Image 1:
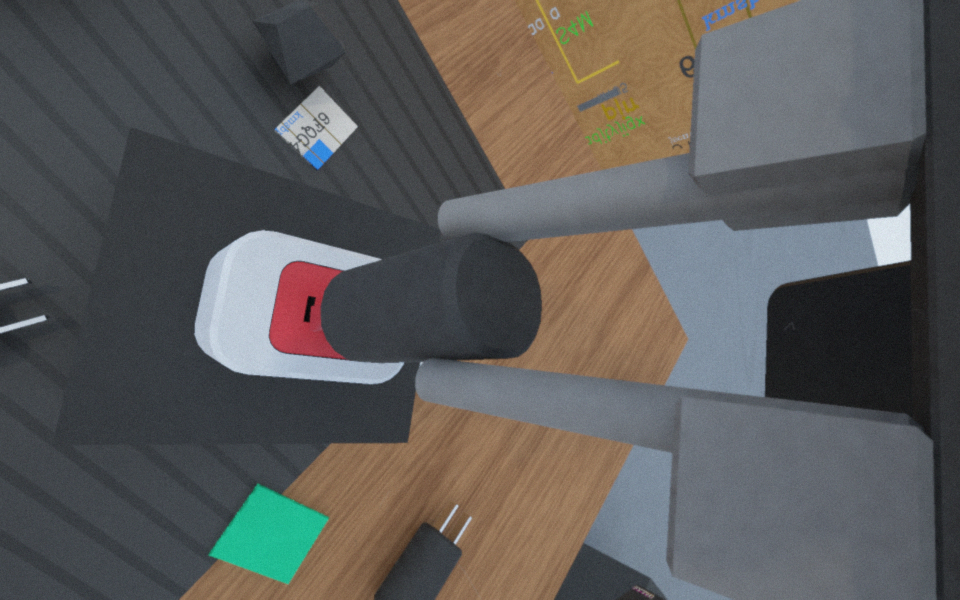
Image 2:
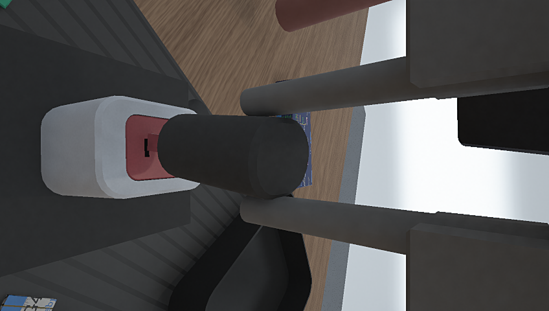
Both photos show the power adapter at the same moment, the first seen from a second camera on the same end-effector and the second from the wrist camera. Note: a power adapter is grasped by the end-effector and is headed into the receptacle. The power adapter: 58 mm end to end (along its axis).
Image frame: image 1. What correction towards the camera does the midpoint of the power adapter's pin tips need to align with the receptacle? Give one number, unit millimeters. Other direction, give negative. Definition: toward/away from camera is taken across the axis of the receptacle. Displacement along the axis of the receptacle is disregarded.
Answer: -0.2

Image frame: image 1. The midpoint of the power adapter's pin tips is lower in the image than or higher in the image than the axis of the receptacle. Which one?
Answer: lower

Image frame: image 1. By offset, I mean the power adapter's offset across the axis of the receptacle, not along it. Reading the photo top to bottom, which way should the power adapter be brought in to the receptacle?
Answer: Toward the top

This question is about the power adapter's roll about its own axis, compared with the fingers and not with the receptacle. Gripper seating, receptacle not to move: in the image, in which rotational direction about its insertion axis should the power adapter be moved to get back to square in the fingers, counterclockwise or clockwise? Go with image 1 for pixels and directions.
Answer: Clockwise

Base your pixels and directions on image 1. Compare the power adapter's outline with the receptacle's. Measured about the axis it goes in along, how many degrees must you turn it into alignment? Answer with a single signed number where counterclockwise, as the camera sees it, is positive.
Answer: -2.2 degrees

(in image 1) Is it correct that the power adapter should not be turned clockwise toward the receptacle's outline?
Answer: No

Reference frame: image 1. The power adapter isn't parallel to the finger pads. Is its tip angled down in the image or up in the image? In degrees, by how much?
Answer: down, 6.1 deg

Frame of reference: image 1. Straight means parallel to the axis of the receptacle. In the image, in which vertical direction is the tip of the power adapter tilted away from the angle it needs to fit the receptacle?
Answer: Down

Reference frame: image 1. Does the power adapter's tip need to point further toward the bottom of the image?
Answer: No

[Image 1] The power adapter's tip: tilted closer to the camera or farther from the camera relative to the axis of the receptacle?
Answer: closer

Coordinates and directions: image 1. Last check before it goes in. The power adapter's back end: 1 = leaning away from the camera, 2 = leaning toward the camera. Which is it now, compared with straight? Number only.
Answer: 1

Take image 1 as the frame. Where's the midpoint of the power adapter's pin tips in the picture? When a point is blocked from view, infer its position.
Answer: (334, 322)

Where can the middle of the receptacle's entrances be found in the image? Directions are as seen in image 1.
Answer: (333, 313)

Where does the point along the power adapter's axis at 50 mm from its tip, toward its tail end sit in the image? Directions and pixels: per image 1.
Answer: (470, 300)

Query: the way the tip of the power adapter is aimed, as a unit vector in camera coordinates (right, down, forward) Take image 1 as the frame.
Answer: [-0.74, 0.11, 0.66]

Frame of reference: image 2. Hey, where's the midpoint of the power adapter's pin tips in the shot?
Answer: (164, 142)

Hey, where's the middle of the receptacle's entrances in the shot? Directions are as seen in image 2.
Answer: (160, 148)

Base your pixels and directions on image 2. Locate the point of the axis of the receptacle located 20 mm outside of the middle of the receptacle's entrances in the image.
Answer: (199, 146)

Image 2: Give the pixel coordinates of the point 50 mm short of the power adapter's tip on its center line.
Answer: (262, 155)

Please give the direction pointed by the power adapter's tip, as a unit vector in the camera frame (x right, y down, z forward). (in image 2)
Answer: [-0.79, -0.11, 0.60]

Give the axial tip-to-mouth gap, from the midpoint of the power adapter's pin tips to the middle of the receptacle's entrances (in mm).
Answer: 2.2 mm

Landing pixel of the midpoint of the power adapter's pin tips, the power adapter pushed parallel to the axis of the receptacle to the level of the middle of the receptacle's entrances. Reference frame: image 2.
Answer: (160, 142)

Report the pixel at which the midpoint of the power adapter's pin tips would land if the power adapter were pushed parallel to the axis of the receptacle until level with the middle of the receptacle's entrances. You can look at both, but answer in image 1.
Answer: (331, 321)

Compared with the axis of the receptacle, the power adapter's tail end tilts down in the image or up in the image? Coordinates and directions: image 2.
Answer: down

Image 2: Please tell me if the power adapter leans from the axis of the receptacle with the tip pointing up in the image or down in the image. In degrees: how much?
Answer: up, 6.9 deg
